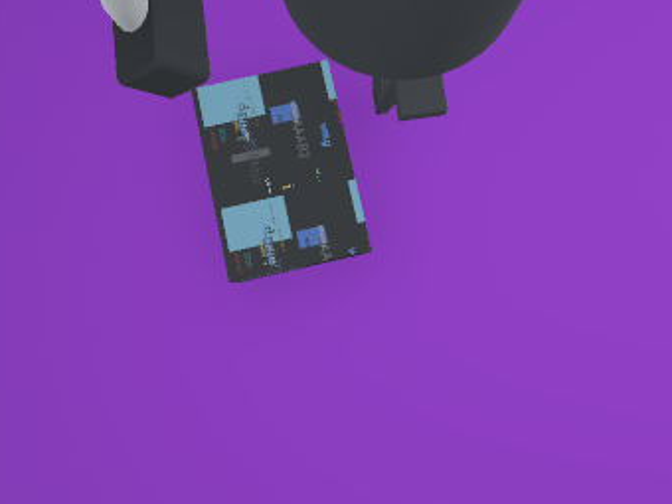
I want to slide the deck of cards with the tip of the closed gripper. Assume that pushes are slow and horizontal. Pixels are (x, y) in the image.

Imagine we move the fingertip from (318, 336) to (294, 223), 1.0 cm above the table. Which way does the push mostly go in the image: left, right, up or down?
up

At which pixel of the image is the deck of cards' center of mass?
(282, 172)

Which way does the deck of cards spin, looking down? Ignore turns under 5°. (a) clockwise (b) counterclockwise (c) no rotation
c
